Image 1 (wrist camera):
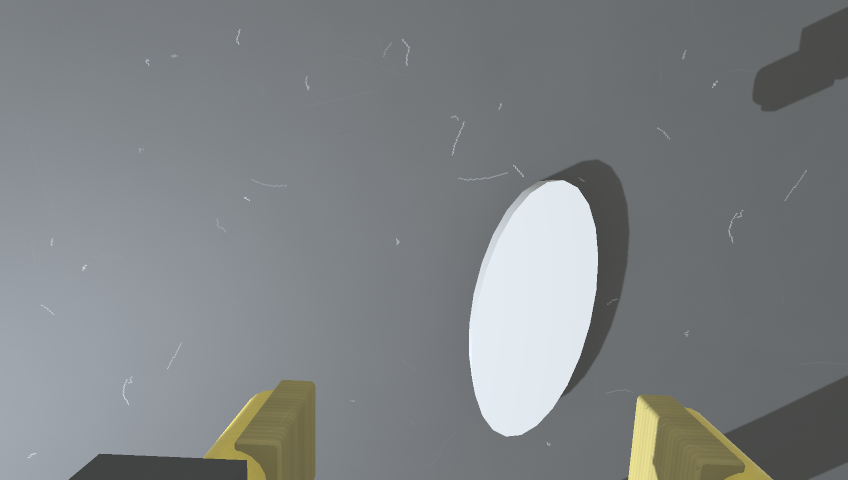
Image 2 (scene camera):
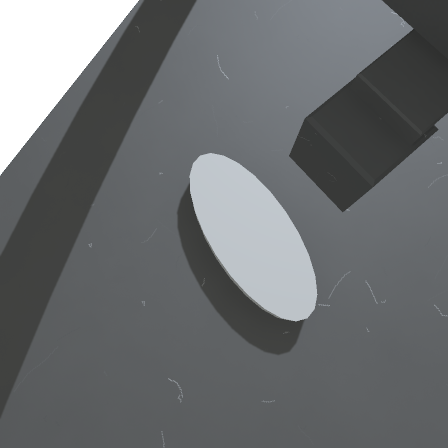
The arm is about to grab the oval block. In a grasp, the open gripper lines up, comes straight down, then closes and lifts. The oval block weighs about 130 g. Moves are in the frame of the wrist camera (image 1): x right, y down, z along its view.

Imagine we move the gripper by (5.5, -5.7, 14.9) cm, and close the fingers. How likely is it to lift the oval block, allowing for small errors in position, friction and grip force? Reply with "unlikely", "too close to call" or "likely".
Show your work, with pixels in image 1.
Open fingertips: (484, 207) and (605, 211)
Their height above the table: 1.4 cm
Way in: clear.
The fingers overlap it by 0.7 cm from their tips.
Width at the pads: 4.6 cm
Once gripped, the pads press on it about 20° from head-on.
Weight: about 130 g
Center of mass: (529, 308), 5.7 cm horizontally from the middle of where it's gripped
The pads can hold that.
Answer: likely

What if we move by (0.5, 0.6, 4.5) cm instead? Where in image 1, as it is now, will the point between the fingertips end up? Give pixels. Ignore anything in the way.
(471, 390)

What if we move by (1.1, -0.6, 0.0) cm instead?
(524, 407)

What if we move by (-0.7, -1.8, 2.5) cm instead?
(434, 326)

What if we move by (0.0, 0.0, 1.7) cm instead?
(465, 406)

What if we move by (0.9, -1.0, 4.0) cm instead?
(487, 342)

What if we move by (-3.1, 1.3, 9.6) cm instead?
(375, 367)

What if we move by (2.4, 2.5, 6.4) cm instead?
(521, 427)
